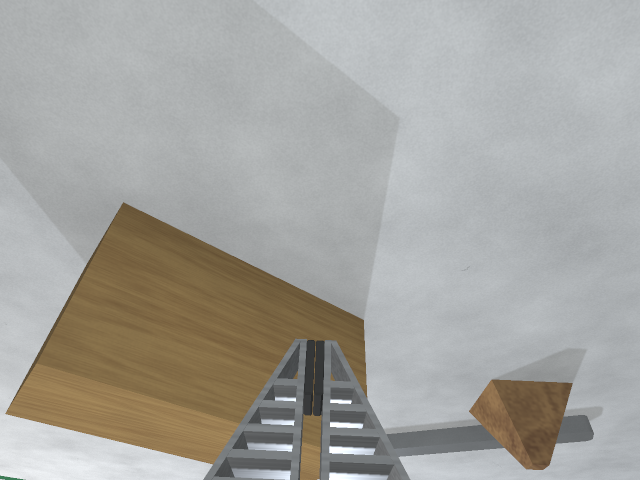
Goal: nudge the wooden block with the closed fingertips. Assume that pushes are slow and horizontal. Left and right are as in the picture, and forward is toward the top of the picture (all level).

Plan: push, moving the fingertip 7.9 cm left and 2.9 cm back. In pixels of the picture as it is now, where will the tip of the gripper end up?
[81, 388]

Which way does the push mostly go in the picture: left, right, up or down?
left

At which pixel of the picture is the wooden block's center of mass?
[219, 357]

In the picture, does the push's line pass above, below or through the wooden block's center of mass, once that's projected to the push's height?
Above it

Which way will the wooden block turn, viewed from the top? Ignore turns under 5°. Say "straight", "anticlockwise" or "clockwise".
anticlockwise
